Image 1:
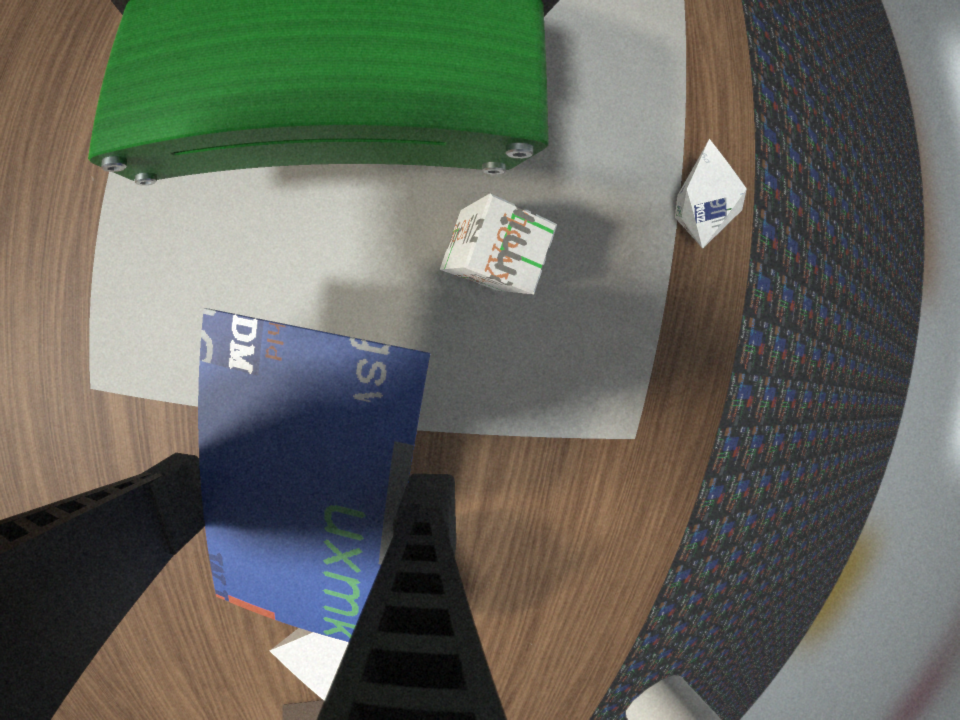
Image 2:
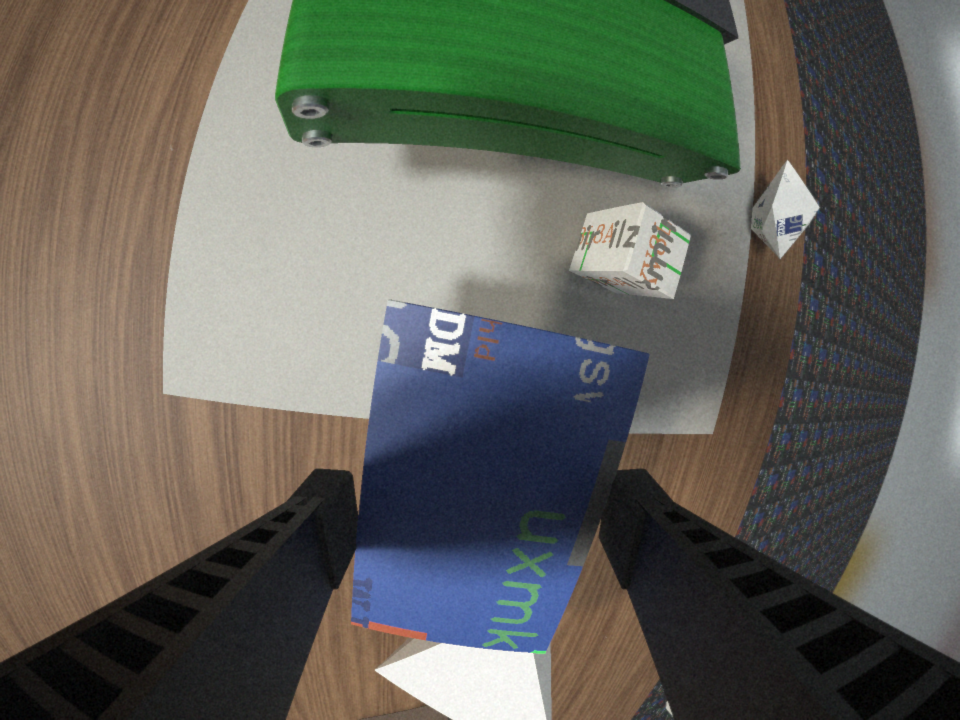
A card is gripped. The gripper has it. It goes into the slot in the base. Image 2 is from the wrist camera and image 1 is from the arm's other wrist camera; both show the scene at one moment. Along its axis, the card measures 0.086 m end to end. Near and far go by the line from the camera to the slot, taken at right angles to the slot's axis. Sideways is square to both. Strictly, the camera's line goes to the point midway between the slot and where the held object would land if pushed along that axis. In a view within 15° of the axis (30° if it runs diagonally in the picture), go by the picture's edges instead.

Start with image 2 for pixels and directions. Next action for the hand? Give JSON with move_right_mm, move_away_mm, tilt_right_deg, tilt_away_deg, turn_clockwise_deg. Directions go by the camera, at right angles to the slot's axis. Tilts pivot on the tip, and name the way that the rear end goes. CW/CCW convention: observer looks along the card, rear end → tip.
{"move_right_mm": 4.0, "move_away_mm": -7.3, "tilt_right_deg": 10, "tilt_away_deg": 4, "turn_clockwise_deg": 18}
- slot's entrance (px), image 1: (304,141)
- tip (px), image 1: (304,327)
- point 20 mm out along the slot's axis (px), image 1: (299,243)
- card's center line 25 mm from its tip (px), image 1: (293,439)
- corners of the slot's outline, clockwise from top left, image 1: (175,152), (441,142), (439,144), (178,154)
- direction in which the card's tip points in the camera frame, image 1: [0.20, -0.97, -0.15]
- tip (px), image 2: (524,325)
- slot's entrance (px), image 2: (547,129)
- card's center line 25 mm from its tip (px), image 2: (497,445)
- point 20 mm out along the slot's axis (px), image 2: (548,236)
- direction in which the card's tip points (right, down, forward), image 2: [0.20, -0.97, -0.15]
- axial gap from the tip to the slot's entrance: 36.6 mm
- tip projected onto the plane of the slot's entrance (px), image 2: (526,141)
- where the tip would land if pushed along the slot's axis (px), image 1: (306,153)
